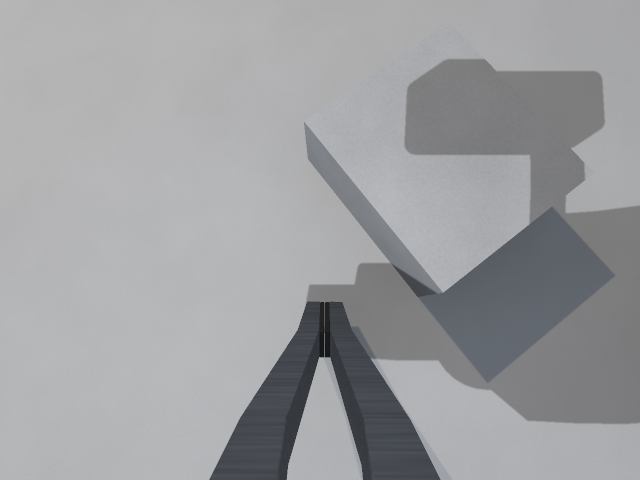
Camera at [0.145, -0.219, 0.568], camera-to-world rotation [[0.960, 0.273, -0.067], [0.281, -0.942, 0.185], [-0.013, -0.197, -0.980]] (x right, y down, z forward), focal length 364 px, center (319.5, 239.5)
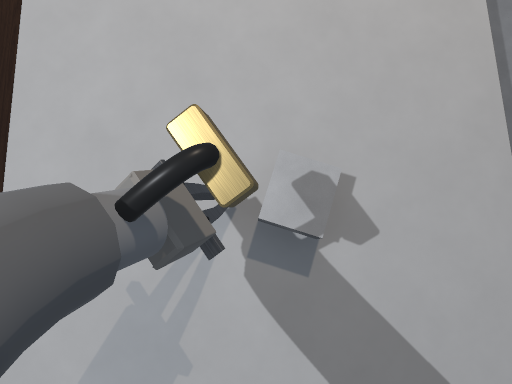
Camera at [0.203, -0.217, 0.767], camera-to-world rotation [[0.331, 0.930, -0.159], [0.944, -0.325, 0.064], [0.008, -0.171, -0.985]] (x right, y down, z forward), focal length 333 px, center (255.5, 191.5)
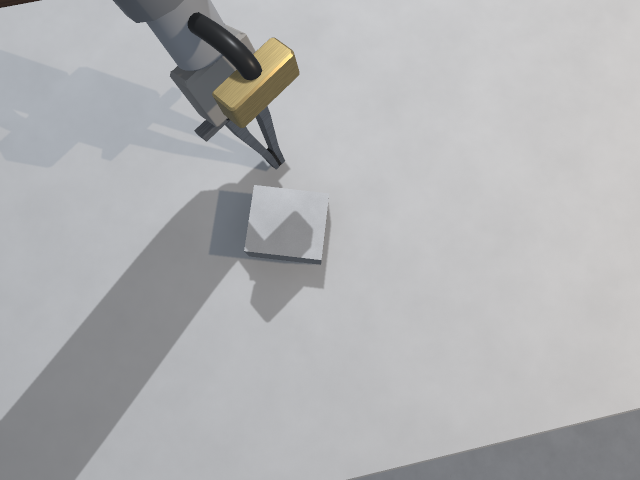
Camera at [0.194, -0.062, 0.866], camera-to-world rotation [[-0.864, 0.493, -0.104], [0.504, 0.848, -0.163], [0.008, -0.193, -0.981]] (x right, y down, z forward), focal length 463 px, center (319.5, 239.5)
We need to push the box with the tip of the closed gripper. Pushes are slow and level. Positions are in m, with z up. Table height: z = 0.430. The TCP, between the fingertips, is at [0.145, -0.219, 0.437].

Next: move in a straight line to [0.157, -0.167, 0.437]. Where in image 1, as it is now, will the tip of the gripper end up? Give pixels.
[393, 188]

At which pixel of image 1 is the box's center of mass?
[432, 165]

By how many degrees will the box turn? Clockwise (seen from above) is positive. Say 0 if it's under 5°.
8

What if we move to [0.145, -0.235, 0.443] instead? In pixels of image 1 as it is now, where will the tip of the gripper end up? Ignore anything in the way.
[311, 361]
